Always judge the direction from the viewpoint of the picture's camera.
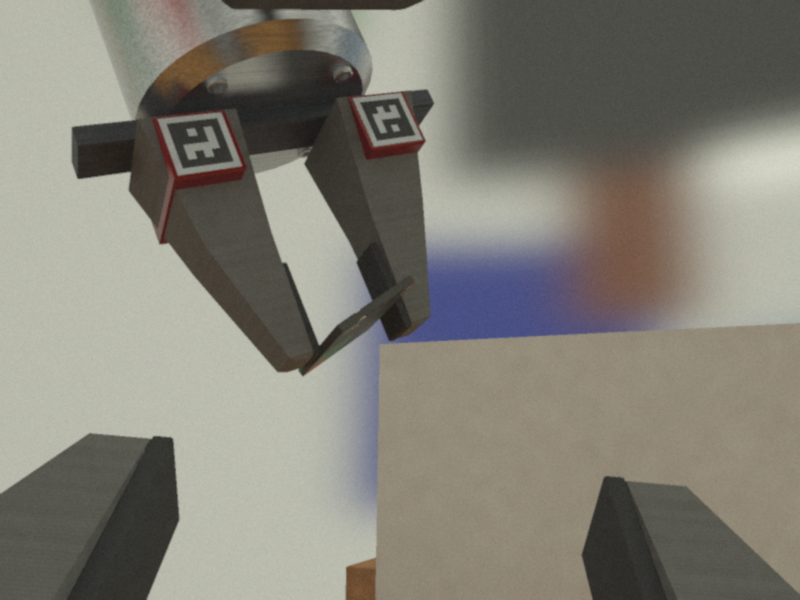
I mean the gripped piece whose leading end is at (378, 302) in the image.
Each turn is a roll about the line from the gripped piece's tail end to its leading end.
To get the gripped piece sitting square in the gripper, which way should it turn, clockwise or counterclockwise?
Clockwise
